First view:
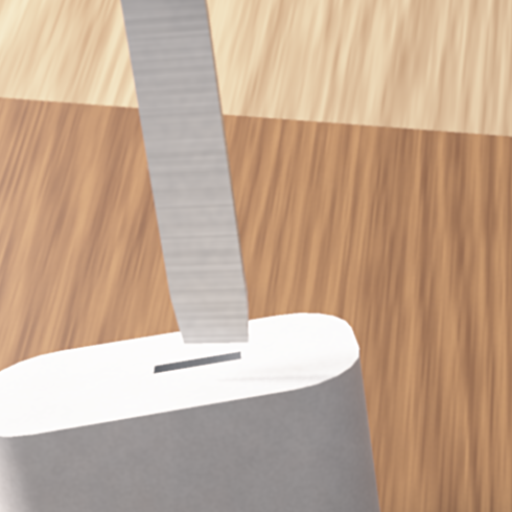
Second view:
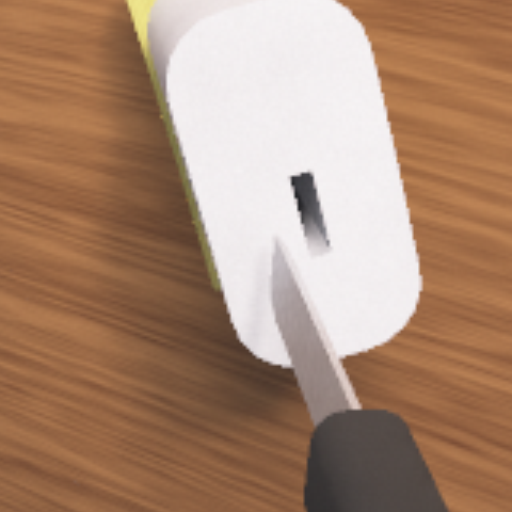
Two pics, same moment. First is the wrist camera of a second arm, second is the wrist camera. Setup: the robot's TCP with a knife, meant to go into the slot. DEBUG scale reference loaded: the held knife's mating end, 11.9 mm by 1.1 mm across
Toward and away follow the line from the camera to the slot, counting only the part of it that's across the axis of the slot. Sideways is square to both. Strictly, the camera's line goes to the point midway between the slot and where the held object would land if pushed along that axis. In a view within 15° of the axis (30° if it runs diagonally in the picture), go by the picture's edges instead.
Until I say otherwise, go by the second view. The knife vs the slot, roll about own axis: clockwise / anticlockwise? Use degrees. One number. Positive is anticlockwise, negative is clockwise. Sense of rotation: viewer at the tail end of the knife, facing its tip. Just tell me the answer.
-18

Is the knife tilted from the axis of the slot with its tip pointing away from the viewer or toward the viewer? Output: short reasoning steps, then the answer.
If it were straight, the knife would be seen about 24° from end-on
It's seen about 25° from end-on
Its tail end leans 25 - 24 = 1° away from the viewer, so its tip points toward the viewer
=> toward

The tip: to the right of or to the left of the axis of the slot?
left

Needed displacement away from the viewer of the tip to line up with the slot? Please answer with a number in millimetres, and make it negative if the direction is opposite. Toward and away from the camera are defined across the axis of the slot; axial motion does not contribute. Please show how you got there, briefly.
The second view: tip at [273, 265], slot at [311, 215]
The first view: tip at [216, 343], slot at [197, 362]
Let g be the gap along the axis, d the offset away from the second view's camera, and s the offset to the right in the second view
s ≈ -8.9 mm
In the second view it looks 3.9 mm out along the axis: 0.38 g + 0.92 d + 0.06 s = 3.9
In the first view it looks 2.4 mm out along the axis: 0.93 g + 0.05 d + 0.37 s = 2.4
Solving: g = 6.0 mm, d = 2.3 mm
=> -2.3

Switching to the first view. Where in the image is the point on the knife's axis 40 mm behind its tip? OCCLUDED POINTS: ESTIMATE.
[175, 79]

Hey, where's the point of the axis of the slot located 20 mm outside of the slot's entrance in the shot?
[174, 246]

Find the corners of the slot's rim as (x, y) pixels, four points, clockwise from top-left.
[154, 365], [241, 350], [241, 359], [153, 374]

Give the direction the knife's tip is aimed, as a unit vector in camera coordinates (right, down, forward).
[0.08, 0.92, 0.37]

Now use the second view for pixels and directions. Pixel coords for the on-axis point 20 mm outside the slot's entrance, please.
[337, 260]

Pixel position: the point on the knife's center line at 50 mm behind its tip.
[342, 432]

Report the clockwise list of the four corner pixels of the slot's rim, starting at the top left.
[289, 176], [311, 170], [332, 252], [310, 258]

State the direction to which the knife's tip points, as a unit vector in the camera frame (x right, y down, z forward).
[-0.01, -0.49, 0.87]

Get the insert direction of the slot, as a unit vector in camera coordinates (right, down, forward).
[-0.01, -0.46, 0.89]

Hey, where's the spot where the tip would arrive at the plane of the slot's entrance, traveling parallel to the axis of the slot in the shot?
[267, 251]

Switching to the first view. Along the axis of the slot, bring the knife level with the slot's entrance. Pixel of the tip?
[223, 378]
